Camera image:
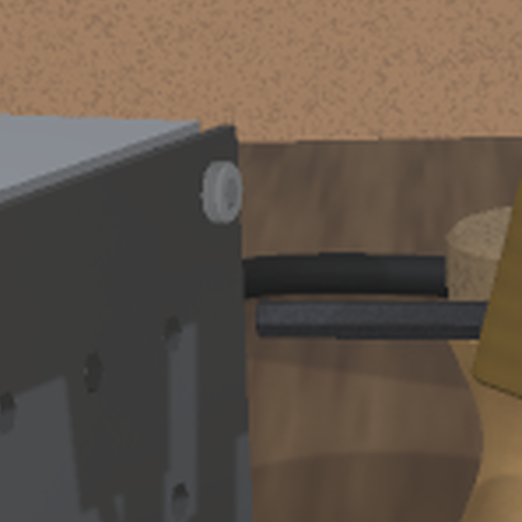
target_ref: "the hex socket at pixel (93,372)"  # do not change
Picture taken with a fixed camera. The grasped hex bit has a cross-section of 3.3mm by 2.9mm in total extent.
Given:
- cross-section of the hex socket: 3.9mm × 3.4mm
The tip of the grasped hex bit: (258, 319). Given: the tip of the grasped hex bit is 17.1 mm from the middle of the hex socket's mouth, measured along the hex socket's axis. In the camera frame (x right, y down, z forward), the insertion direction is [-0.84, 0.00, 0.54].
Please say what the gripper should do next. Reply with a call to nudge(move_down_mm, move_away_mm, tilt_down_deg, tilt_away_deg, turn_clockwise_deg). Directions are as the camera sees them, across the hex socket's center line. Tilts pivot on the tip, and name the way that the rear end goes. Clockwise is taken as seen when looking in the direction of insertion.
nudge(5.6, 4.2, 4, -13, 0)
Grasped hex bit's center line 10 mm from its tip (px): (378, 320)
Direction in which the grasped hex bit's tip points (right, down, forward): [-0.94, 0.03, 0.33]
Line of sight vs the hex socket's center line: 63°
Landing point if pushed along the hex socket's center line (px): (75, 306)
